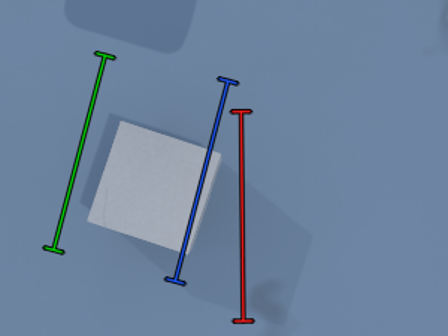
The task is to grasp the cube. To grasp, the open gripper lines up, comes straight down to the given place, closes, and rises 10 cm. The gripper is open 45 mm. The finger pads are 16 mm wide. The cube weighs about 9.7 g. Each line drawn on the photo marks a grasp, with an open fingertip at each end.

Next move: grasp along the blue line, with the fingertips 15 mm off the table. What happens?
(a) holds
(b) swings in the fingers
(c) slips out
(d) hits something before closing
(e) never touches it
a
